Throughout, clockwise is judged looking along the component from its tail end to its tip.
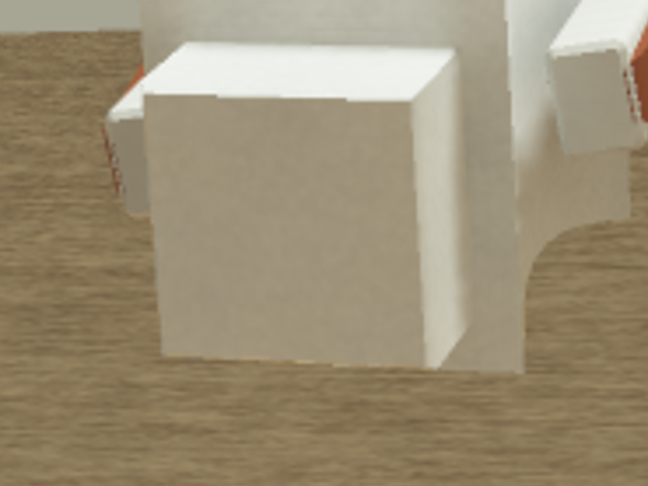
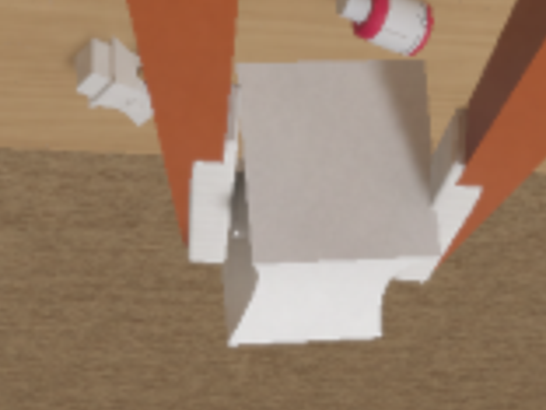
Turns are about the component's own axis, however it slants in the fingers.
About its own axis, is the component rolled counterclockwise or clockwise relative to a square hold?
Counterclockwise
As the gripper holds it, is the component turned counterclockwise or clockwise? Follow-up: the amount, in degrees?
9° counterclockwise
